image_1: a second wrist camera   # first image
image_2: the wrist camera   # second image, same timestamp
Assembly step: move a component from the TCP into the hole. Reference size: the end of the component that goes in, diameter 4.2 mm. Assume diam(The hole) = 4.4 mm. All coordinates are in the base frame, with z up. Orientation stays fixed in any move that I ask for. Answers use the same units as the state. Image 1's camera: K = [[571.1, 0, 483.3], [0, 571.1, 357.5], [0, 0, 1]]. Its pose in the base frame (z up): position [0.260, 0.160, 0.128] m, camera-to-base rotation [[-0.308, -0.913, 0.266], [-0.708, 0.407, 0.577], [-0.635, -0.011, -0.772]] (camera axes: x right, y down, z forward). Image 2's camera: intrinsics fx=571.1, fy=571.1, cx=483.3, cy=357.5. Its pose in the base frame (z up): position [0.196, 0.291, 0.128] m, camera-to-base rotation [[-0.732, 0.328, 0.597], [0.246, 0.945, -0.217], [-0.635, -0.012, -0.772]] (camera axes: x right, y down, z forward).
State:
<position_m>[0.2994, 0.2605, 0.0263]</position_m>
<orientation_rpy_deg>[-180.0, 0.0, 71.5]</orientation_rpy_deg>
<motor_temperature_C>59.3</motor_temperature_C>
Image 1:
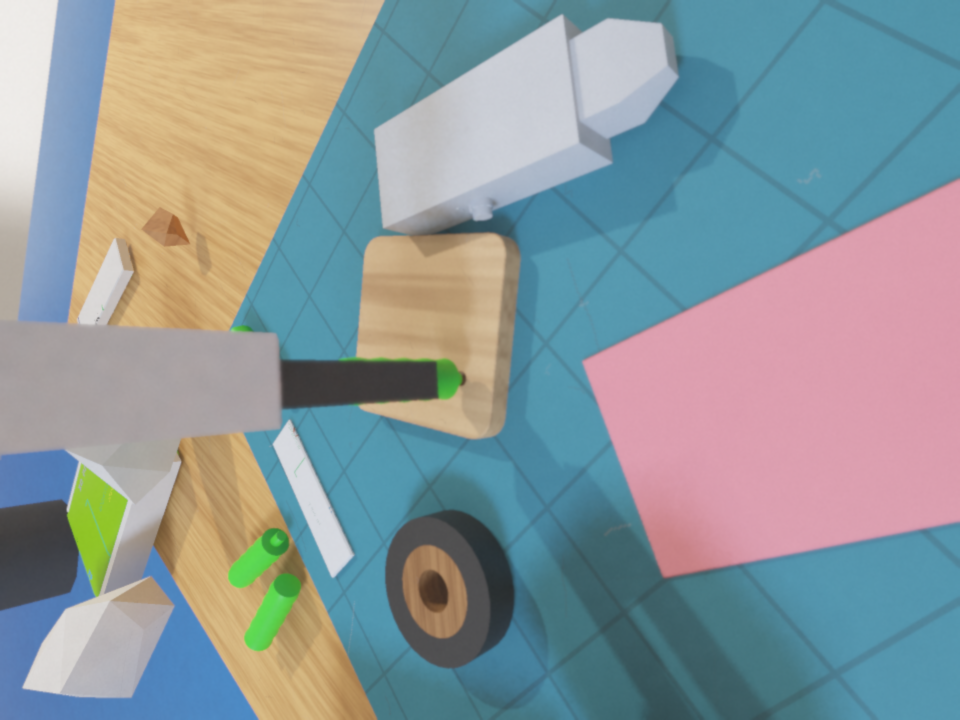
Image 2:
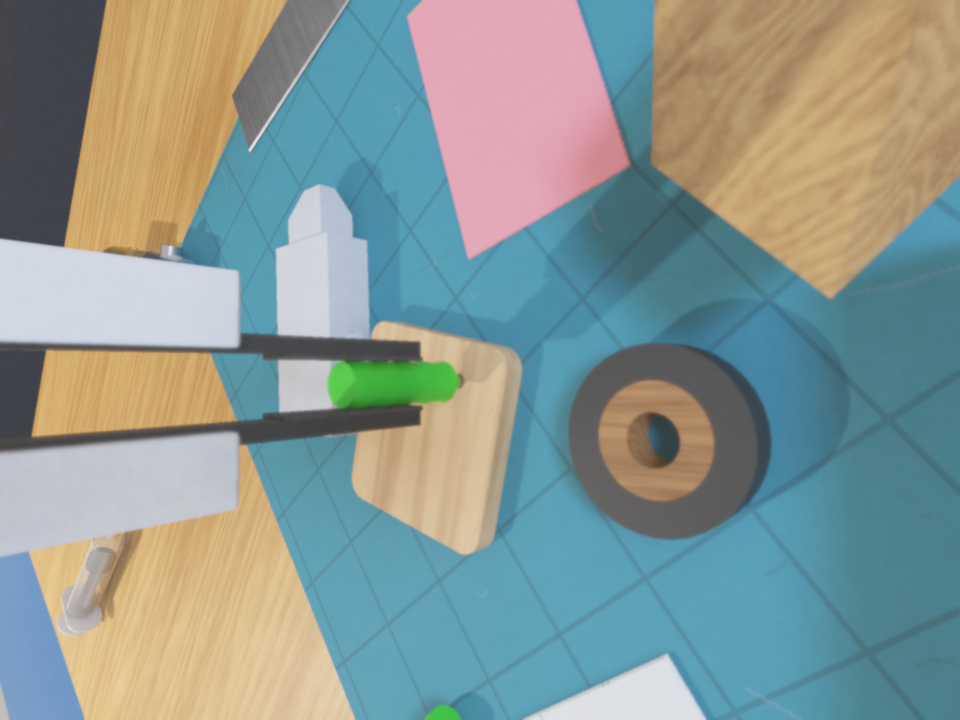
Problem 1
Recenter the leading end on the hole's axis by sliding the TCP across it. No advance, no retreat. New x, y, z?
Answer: [0.2994, 0.2604, 0.0263]

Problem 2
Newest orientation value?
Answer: [-180.0, 0.0, 71.5]

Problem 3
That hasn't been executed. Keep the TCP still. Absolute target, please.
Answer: [0.2994, 0.2605, 0.0263]
